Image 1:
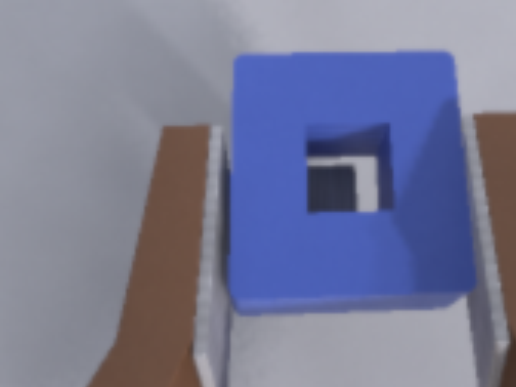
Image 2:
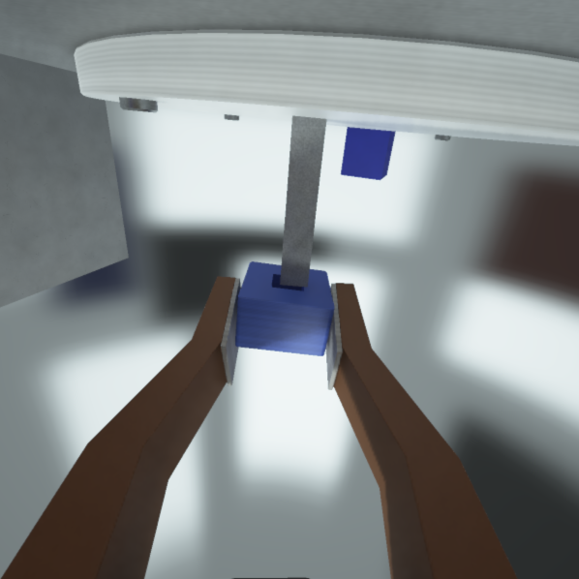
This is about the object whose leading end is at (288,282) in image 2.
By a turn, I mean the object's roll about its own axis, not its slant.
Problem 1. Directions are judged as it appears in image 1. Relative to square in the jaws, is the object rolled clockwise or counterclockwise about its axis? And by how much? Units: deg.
0.0°
